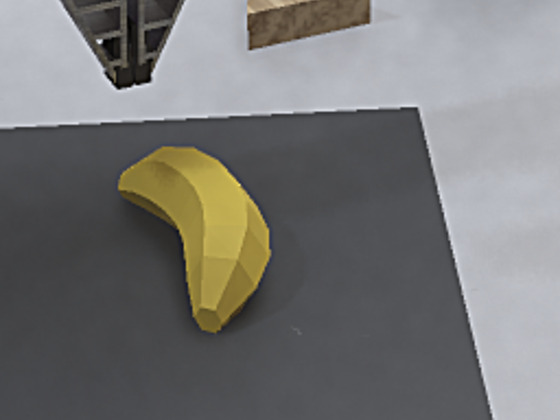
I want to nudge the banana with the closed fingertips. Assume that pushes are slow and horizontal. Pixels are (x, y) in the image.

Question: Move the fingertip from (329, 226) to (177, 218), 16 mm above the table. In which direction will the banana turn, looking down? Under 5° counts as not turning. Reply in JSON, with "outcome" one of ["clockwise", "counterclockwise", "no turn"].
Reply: {"outcome": "clockwise"}
